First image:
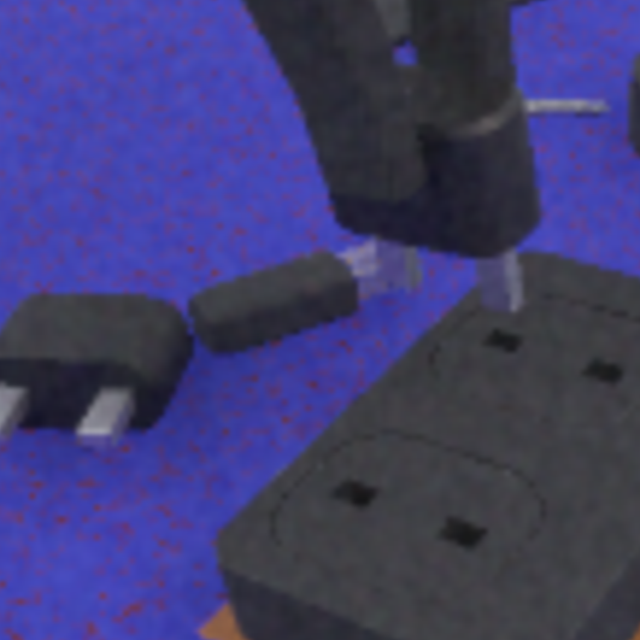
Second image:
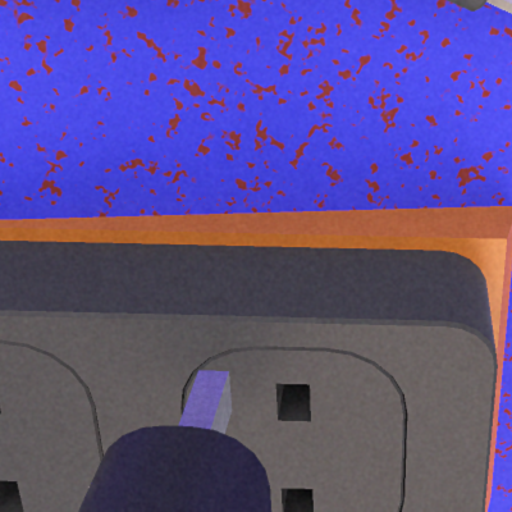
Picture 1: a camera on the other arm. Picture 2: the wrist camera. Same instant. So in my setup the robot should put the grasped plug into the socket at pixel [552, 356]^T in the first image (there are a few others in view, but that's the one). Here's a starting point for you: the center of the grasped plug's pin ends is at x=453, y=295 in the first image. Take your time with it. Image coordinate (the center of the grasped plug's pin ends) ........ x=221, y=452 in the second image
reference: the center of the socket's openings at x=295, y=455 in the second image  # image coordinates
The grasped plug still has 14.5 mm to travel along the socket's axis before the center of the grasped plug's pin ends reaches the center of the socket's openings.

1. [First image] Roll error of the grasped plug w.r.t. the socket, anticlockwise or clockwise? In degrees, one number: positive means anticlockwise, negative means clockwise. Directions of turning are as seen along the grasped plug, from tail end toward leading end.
+1
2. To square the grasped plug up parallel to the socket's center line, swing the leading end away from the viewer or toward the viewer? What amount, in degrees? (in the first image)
1 deg away
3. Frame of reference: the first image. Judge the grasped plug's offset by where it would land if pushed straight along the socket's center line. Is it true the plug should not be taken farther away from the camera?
Yes
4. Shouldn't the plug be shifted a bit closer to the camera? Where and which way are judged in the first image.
Yes
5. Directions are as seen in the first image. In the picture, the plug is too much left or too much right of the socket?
Too much left
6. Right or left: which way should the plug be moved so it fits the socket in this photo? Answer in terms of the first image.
right
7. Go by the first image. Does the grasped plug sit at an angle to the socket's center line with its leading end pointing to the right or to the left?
Right
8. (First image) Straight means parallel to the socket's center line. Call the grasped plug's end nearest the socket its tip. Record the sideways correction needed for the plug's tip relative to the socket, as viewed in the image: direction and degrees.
Left, 4°
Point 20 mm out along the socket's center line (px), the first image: x=545, y=266
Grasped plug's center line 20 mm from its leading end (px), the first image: x=433, y=200
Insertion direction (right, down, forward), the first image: [0.07, 0.74, 0.67]
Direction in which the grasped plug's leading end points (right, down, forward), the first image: [0.13, 0.74, 0.66]
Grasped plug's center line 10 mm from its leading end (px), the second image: x=205, y=509
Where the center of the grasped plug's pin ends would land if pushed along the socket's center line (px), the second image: x=239, y=379
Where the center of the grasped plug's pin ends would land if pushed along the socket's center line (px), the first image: x=461, y=358
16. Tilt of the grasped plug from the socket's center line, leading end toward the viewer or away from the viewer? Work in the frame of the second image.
Away
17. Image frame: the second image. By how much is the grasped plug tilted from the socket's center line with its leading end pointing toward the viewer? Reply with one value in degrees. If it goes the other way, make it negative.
-3
